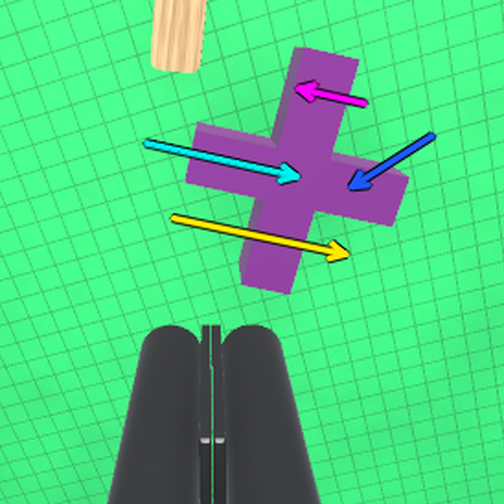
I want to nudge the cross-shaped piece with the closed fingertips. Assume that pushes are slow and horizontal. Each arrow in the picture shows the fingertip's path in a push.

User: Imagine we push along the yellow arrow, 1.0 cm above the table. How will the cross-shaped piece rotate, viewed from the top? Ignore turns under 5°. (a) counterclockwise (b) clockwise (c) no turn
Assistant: a
